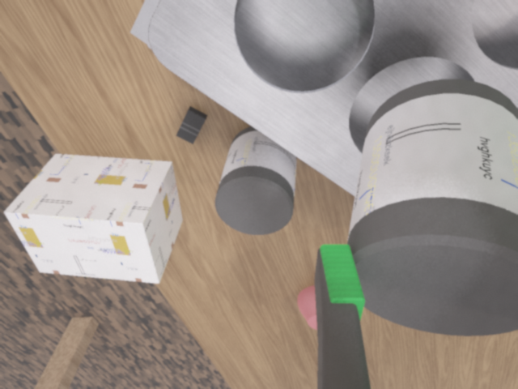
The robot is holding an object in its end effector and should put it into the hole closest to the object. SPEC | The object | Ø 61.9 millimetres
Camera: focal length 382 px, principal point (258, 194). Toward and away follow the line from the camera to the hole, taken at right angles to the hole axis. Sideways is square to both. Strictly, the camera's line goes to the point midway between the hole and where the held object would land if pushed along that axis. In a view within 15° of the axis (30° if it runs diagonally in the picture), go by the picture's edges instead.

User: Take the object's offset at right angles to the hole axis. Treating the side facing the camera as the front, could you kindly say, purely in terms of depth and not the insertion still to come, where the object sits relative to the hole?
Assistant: In front of it
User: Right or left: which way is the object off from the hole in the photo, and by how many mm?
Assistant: Right, 7.5 mm
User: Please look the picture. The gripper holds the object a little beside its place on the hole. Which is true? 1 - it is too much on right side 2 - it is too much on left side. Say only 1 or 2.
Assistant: 1
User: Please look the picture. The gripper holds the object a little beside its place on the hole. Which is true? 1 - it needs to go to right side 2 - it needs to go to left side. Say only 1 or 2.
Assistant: 2
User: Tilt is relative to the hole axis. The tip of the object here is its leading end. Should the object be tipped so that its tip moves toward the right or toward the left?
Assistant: Its tip should move toward the left.
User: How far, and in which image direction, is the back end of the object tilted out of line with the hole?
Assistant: 13.9° to the left
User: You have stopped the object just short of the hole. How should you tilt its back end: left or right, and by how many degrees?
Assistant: Right, 13.9°
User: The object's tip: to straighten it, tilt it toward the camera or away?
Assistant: Away, by 3.1°.
